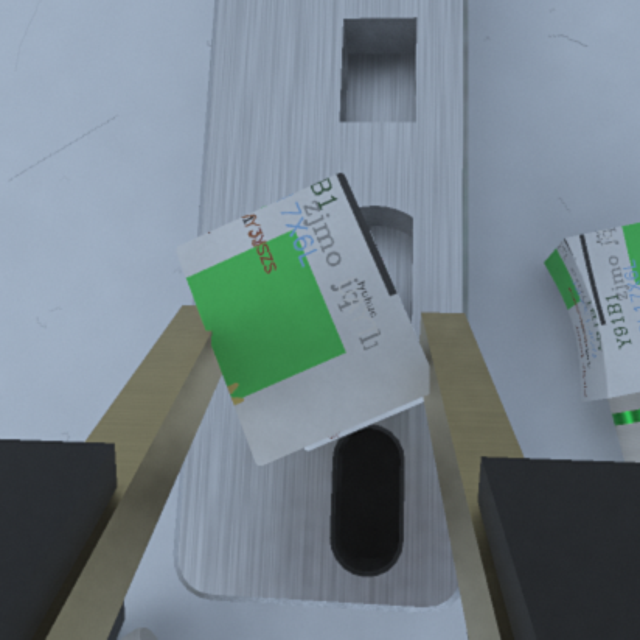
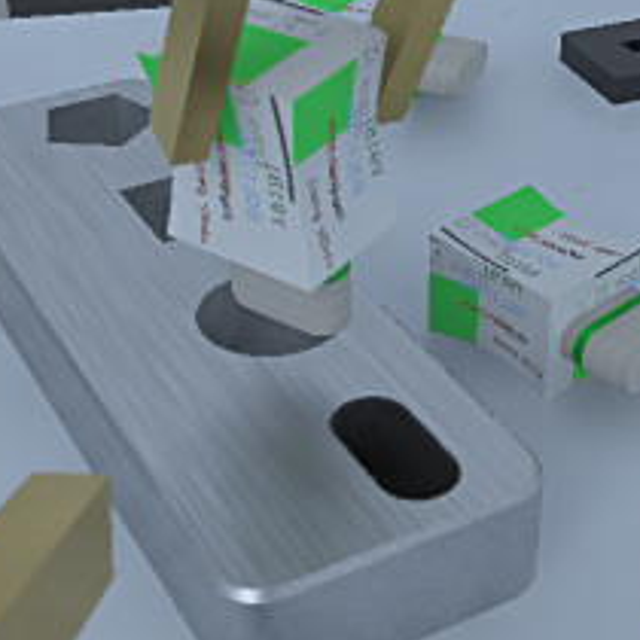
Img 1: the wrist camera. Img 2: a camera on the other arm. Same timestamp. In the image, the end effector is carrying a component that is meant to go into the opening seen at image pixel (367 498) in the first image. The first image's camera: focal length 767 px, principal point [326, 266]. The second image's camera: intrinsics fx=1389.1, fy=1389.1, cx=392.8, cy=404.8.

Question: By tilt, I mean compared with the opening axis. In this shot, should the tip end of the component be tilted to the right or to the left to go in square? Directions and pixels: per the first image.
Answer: It should be tilted to the left.

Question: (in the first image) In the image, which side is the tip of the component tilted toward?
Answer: Right

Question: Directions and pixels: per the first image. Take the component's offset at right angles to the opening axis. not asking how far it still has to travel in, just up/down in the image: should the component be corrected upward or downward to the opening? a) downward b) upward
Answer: a

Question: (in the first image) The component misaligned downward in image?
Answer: No

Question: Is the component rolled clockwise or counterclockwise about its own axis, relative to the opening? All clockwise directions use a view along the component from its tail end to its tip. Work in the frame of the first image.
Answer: Counterclockwise

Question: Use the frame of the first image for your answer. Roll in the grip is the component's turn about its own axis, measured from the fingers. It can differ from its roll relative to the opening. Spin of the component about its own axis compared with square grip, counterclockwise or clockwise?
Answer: Counterclockwise

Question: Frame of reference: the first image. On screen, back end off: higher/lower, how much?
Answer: Lower, 2°

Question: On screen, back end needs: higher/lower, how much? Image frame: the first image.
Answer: Higher, 2°
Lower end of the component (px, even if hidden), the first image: [350, 345]
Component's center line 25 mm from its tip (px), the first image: [334, 335]
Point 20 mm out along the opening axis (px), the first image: [363, 507]
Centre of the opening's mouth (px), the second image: [393, 446]
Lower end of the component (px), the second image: [292, 306]
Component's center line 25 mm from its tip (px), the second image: [280, 202]
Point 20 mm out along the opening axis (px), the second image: [393, 363]
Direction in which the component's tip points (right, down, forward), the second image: [0.04, 0.75, 0.66]
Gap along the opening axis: 14.5 mm
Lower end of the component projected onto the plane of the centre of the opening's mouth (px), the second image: [296, 363]
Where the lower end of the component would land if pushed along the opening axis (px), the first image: [354, 352]

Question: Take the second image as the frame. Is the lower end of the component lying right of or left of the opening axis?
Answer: Left
